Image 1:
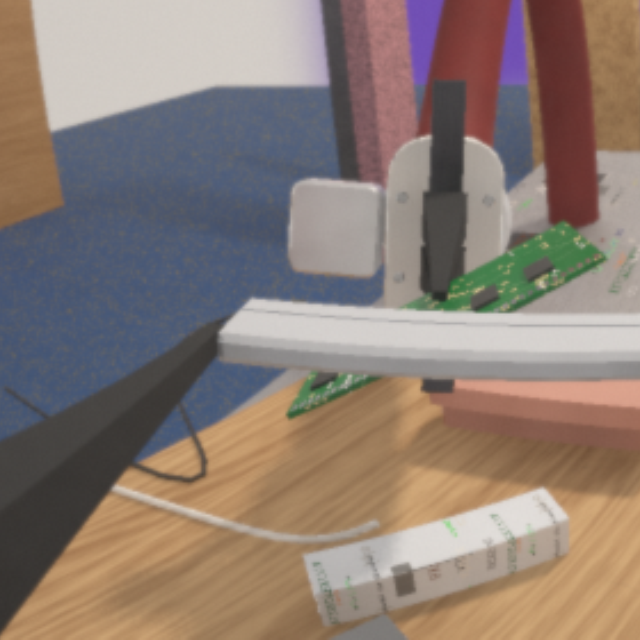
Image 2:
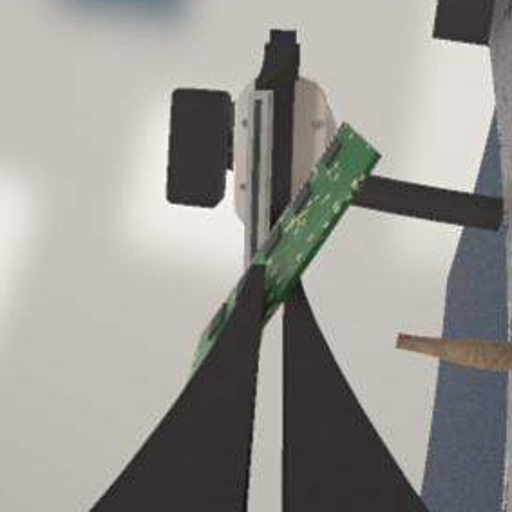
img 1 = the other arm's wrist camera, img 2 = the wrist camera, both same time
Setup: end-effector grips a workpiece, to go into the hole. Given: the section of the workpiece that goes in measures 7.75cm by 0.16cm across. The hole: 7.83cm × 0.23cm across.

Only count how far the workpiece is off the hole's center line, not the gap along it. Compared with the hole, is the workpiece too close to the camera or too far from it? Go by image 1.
Too far
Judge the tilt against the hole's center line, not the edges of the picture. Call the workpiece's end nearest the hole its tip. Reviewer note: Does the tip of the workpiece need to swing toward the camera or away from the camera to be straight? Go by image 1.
The tip needs to swing 3° away from the camera.
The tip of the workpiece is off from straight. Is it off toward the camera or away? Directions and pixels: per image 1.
toward
